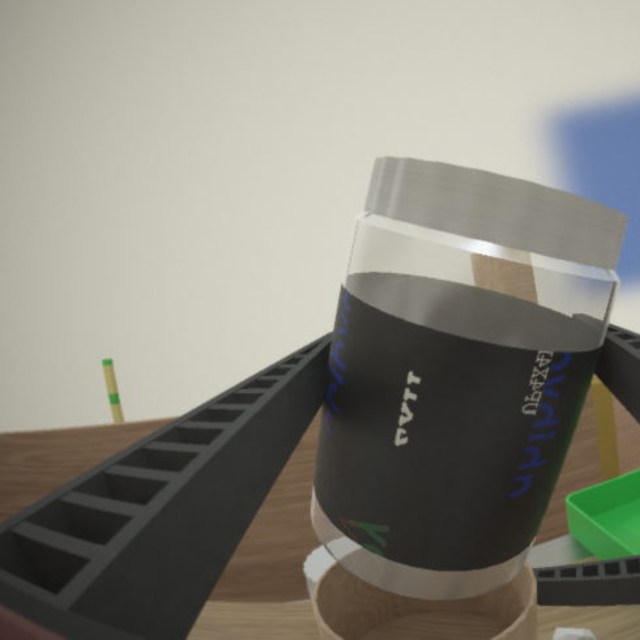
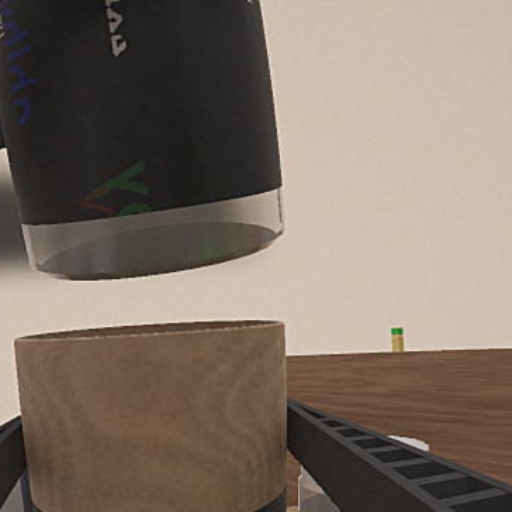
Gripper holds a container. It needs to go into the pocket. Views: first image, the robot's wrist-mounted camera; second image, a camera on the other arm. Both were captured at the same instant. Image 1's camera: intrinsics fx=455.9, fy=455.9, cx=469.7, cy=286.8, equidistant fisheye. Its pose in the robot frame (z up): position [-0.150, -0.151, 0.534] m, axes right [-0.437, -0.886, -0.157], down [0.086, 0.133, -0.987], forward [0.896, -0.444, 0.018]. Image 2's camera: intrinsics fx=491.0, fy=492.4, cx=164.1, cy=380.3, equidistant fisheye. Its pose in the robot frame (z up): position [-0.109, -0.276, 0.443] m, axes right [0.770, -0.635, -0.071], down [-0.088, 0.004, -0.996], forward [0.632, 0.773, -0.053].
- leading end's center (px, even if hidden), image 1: (421, 523)
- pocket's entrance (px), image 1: (423, 585)
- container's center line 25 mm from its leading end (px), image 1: (438, 454)
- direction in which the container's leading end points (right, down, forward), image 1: [-0.23, 0.96, 0.15]
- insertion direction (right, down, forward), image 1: [0.07, 1.00, -0.01]
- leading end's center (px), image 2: (157, 245)
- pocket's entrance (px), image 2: (148, 327)
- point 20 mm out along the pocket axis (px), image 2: (144, 249)
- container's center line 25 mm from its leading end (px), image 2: (143, 146)
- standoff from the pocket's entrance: 20.8 mm
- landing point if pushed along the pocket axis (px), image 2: (162, 327)
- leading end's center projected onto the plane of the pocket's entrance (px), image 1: (428, 579)
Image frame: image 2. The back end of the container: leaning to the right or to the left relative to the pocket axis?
left
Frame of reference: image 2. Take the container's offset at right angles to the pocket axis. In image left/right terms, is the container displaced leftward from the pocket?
No
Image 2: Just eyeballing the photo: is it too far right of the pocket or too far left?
It's too far right.
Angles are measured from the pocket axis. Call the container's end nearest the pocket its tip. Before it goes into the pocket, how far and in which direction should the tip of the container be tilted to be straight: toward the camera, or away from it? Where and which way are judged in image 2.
19° toward the camera
